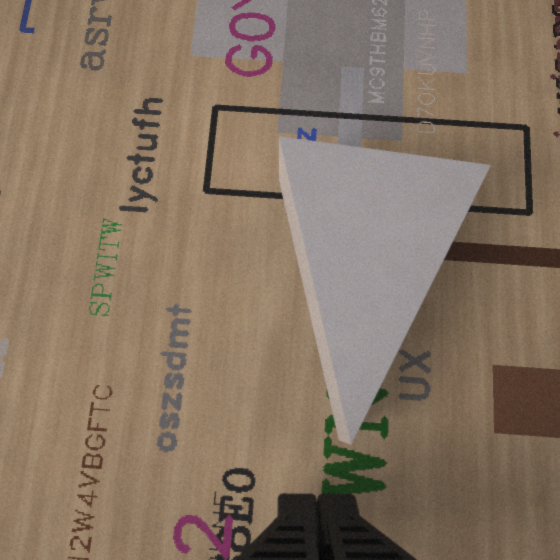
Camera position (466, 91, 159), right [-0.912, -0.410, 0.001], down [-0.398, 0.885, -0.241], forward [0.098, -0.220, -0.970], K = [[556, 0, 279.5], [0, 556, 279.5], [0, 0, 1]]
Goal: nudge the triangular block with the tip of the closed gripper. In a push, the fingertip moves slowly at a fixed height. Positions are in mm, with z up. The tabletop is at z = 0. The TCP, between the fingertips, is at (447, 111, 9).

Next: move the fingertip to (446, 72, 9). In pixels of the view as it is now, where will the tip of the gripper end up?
(377, 379)

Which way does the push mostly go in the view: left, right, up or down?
up

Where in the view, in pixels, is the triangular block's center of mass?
(365, 255)

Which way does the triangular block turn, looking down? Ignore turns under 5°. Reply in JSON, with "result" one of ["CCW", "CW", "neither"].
{"result": "CCW"}
